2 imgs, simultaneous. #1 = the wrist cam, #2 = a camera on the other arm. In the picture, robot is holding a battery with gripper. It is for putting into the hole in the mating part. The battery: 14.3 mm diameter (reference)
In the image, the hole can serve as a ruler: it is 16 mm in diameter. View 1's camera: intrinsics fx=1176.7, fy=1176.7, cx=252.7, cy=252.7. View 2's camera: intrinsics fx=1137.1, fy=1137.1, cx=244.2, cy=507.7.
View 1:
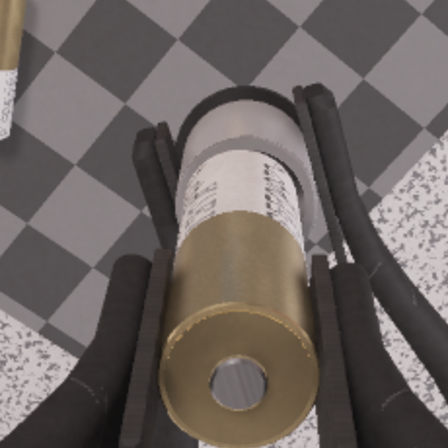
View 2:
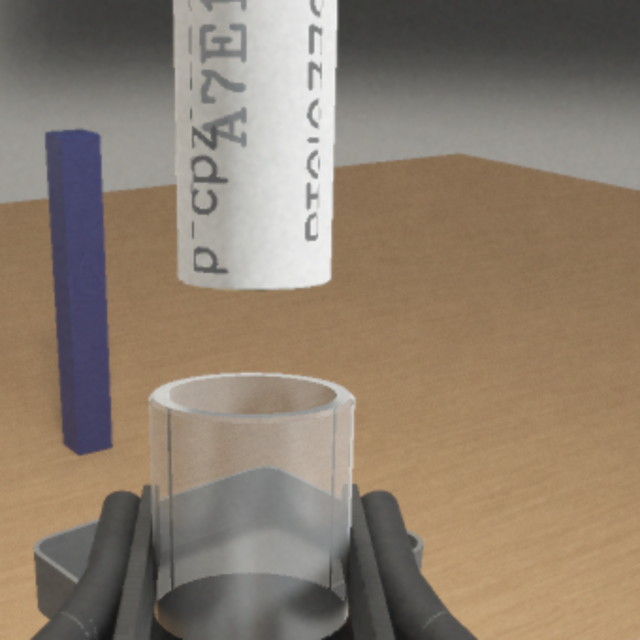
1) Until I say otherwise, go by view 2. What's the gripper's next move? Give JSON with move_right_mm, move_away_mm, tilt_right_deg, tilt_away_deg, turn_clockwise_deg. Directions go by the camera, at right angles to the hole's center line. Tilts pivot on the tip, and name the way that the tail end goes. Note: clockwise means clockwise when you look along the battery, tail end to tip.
{"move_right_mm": -0.2, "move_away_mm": -3.7, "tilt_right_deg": 0, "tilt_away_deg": 0, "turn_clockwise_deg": 0}
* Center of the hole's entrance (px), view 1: [246, 206]
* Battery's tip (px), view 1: [240, 203]
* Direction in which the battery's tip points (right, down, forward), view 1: [-0.01, -0.34, 0.94]
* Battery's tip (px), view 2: [254, 281]
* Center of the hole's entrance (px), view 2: [251, 393]
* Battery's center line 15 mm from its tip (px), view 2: [254, 113]
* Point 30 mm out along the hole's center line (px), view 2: [252, 49]
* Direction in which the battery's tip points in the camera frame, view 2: [0.00, 0.95, 0.32]
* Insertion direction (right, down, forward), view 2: [0.00, 0.95, 0.32]
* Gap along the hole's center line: 9.9 mm
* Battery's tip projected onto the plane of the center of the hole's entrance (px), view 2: [254, 385]
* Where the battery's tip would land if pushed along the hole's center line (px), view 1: [241, 181]
